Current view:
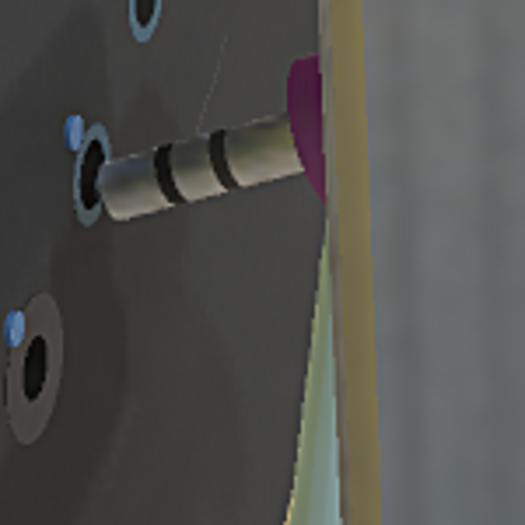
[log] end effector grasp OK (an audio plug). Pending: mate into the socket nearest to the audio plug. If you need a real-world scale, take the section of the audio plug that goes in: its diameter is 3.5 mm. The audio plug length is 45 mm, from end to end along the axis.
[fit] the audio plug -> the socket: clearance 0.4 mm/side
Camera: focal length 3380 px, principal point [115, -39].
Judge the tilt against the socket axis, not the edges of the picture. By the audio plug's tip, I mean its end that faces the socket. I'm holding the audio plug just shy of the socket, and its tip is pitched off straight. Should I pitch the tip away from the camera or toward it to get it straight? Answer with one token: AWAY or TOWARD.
TOWARD

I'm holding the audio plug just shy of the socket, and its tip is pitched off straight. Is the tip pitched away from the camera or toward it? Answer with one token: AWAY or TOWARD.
AWAY

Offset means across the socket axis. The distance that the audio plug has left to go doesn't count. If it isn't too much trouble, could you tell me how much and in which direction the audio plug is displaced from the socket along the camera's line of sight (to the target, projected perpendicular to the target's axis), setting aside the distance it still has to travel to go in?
2.1 mm toward the camera

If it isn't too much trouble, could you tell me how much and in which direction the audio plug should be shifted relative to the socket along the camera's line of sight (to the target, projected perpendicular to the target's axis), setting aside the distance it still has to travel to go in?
2.1 mm away from the camera

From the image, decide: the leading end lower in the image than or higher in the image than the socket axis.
lower

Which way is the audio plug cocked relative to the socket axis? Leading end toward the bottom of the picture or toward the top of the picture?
down

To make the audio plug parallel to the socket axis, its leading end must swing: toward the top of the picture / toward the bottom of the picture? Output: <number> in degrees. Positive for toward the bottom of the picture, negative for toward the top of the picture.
-19
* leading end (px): [105, 193]
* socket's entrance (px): [91, 174]
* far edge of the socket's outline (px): [103, 175]
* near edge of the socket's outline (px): [79, 173]
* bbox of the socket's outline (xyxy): [78, 138, 104, 210]
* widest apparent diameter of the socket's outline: 72 px
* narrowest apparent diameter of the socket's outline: 25 px
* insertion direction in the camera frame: [-0.94, -0.08, 0.34]
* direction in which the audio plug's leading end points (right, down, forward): [-0.88, 0.27, 0.40]
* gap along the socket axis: 1.7 mm
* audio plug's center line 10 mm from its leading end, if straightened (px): [268, 211]
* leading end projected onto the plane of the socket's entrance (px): [77, 190]
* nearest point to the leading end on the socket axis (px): [118, 177]
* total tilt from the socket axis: 20°
